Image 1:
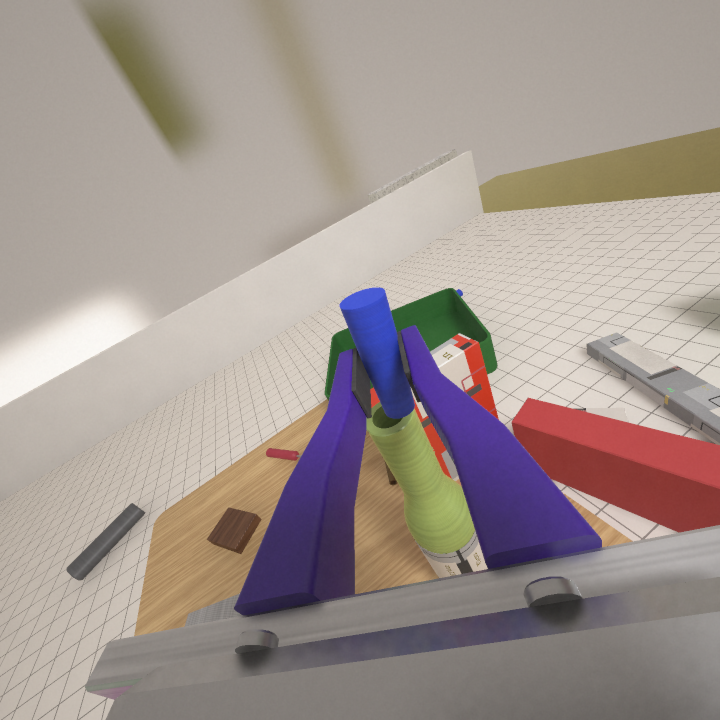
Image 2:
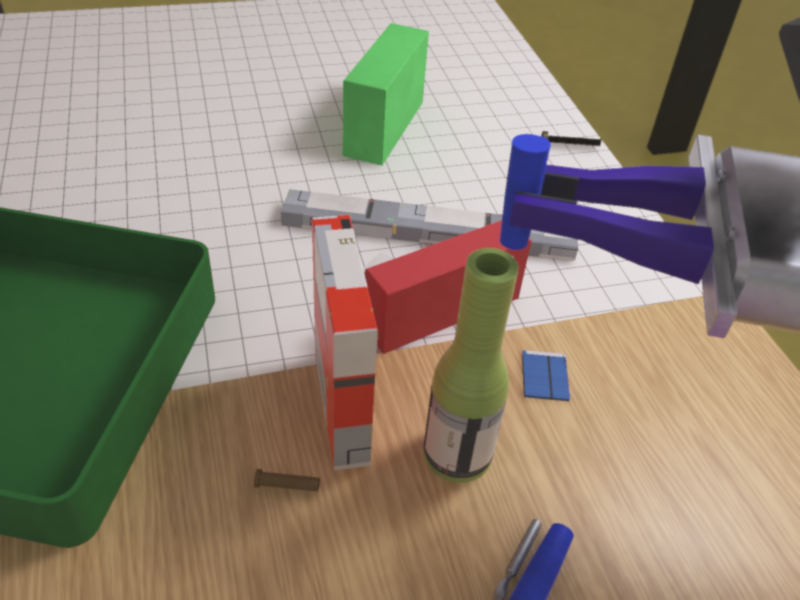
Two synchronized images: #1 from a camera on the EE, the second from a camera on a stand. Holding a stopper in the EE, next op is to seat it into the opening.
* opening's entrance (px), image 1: (388, 414)
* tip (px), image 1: (399, 407)
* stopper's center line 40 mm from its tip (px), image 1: (364, 304)
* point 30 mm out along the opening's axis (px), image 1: (356, 353)
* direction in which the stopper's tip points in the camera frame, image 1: [0.32, 0.81, 0.50]
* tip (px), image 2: (513, 241)
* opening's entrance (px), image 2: (492, 264)
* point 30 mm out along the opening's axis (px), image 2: (504, 201)
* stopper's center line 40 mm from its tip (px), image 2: (530, 147)
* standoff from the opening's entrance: 7.4 mm
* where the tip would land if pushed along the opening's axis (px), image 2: (510, 256)
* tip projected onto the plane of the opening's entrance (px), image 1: (406, 421)

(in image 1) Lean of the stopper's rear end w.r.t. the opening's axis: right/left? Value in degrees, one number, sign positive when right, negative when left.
5

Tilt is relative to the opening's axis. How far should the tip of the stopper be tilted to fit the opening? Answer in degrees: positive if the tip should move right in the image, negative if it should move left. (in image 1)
+5°

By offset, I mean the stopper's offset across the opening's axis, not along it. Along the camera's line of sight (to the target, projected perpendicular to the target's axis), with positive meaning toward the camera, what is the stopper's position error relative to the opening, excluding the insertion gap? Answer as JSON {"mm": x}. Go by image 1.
{"mm": 7.6}

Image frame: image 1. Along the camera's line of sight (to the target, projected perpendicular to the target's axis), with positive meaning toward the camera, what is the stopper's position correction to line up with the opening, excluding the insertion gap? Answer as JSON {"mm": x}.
{"mm": -7.6}

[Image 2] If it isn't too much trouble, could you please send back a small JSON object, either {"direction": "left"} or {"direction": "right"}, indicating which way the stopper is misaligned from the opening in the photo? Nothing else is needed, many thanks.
{"direction": "right"}
